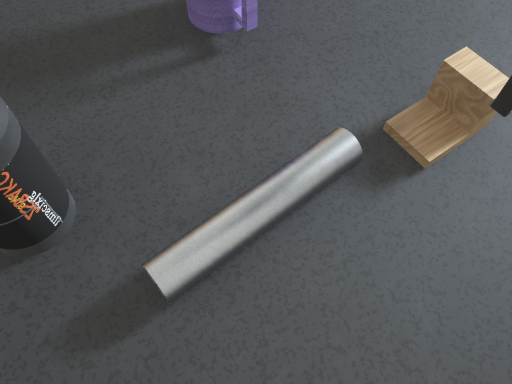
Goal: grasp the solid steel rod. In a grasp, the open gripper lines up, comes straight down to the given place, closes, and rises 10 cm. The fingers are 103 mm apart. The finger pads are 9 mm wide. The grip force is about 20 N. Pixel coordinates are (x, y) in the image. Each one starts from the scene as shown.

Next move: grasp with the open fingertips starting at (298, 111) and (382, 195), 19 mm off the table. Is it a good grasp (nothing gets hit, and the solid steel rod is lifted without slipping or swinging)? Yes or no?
No

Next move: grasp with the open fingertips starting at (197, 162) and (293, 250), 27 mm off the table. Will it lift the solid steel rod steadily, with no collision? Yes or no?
No
